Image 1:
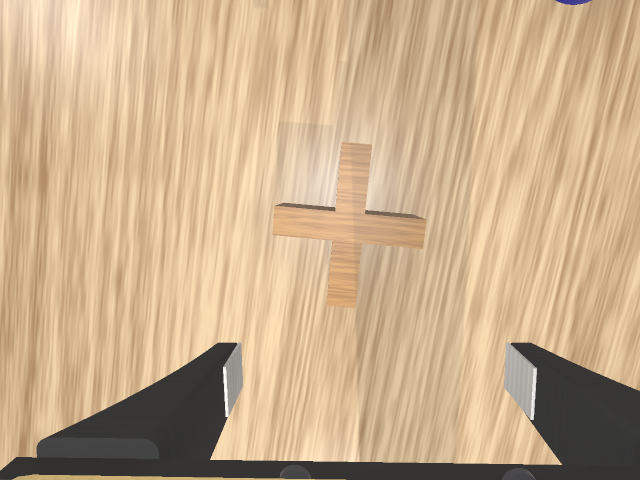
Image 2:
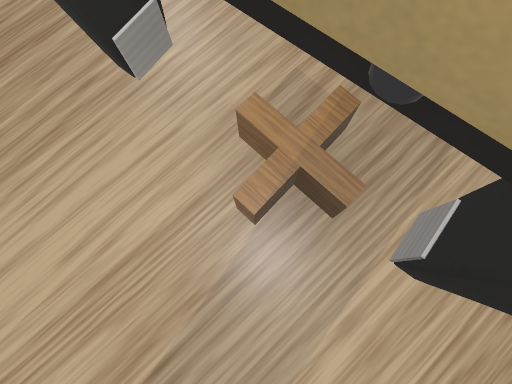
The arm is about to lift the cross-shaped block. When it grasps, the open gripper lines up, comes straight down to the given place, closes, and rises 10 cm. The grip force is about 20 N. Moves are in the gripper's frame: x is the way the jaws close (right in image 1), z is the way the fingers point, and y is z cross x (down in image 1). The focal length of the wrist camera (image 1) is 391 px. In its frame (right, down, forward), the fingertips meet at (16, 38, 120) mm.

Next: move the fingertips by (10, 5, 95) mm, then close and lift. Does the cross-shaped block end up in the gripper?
Yes.

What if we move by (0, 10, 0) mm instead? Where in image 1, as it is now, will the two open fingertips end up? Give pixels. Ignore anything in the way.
(243, 395) and (503, 396)

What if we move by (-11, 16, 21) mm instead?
(227, 378) and (445, 379)
